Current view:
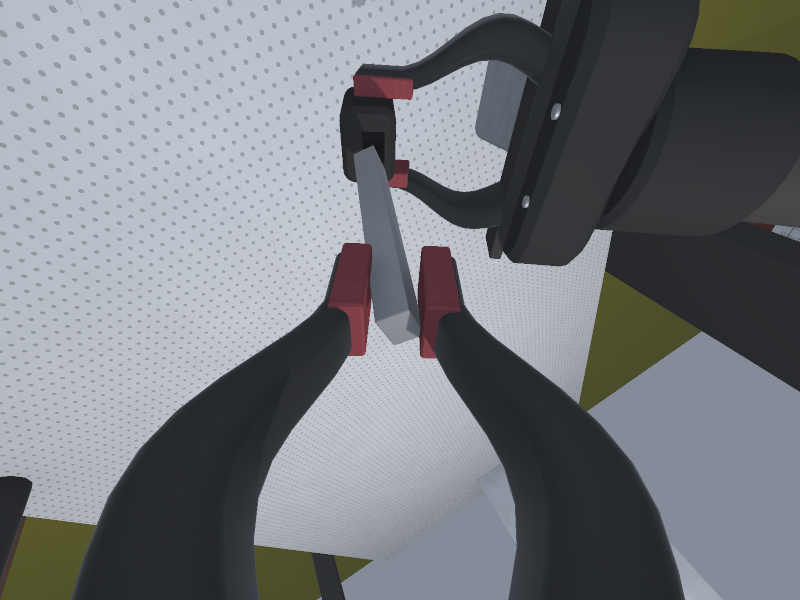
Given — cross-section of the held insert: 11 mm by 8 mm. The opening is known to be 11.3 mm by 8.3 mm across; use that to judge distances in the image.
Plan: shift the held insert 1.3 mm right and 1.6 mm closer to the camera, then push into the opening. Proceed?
Not yet. Tilt the held insert's tail end 6° left and 4° closer to the camera, pivoting on its tip. Roll it 24° clockwise, as seen from its tail end. Then make that move, and slide it straight in.

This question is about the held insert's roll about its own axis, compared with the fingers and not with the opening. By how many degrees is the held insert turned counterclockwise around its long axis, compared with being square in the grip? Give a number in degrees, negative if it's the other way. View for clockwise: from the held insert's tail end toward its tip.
+24

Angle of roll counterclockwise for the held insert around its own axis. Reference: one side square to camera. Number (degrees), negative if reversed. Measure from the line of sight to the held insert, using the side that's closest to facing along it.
+15
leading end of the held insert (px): (369, 163)
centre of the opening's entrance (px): (373, 147)
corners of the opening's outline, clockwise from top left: (361, 132), (384, 132), (384, 162), (363, 162)
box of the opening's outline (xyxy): [361, 132, 384, 162]
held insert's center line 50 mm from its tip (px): (386, 254)
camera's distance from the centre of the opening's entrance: 14.2 cm
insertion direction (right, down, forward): [-0.06, -0.71, 0.71]
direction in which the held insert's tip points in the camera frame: [-0.15, -0.75, 0.64]
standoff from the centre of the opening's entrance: 10.5 mm
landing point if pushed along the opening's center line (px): (369, 151)
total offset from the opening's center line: 2.1 mm
